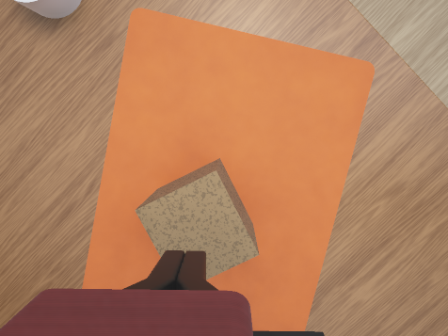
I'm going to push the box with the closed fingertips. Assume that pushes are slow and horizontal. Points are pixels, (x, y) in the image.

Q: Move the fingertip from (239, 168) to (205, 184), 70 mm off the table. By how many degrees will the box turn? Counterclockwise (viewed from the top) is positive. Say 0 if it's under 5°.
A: 19
